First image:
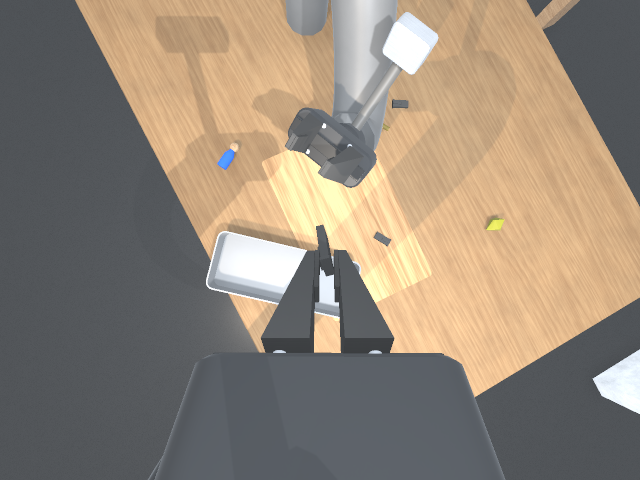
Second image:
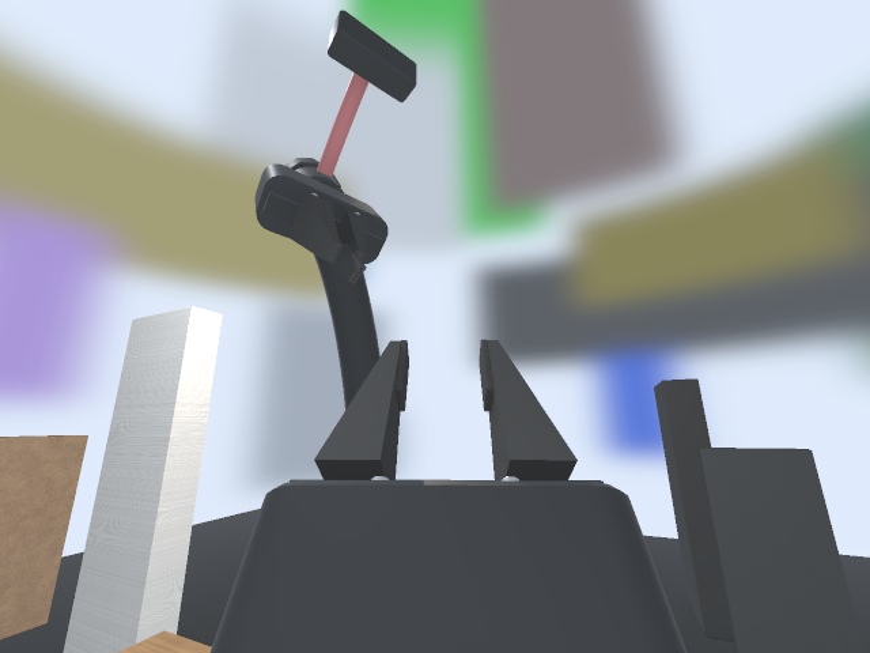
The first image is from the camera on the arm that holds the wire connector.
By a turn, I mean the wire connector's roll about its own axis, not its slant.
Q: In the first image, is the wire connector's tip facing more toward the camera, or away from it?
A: Away

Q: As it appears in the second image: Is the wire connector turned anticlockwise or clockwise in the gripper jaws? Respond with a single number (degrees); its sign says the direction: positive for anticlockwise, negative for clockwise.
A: -13

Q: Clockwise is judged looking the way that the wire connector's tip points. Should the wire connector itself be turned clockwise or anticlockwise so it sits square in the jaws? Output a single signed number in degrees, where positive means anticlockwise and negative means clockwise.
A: -13

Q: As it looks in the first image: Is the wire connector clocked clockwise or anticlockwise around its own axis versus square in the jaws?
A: Anticlockwise
